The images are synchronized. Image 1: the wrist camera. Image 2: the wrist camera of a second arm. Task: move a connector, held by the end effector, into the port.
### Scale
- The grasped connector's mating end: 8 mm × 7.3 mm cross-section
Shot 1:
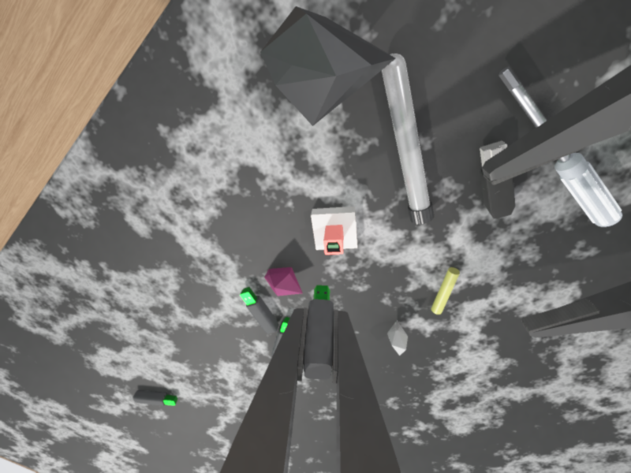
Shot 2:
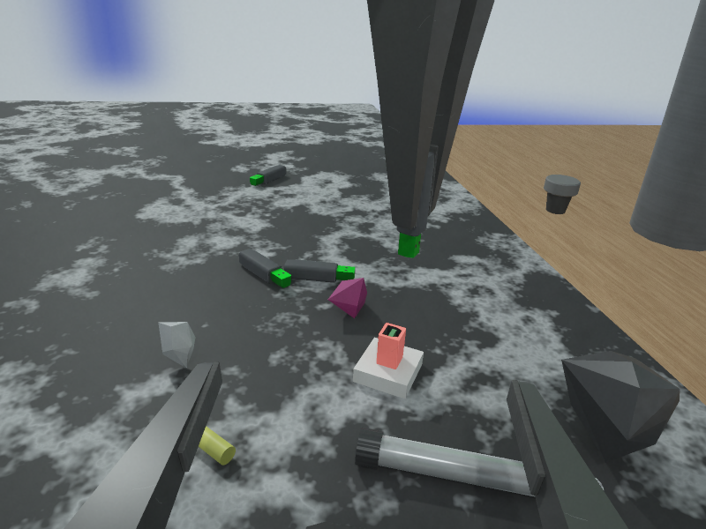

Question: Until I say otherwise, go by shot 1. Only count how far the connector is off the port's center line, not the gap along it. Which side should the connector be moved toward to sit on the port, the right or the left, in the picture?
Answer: right

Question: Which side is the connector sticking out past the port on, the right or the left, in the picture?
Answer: left

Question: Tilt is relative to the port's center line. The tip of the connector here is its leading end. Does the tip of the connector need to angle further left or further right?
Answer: Further right

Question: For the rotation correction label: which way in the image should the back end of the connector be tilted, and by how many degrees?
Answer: Left, 3°

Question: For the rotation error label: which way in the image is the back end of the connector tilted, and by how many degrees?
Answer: Right, 3°

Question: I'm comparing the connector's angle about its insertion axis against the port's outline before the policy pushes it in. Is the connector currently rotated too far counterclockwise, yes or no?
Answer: No.

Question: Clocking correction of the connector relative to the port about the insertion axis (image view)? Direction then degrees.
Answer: CCW 9 deg

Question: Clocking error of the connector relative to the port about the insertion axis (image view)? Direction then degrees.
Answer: CW 9 deg

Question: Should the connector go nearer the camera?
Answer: No

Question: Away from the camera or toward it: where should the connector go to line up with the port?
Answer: Away from it

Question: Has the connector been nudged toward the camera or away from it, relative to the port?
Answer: Toward it
